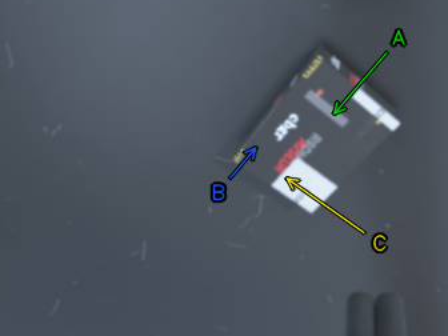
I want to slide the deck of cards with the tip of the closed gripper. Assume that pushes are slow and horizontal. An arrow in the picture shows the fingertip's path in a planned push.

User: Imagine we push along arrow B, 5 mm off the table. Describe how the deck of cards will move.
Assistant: It slides, and turns clockwise by about 10° (seen from above).
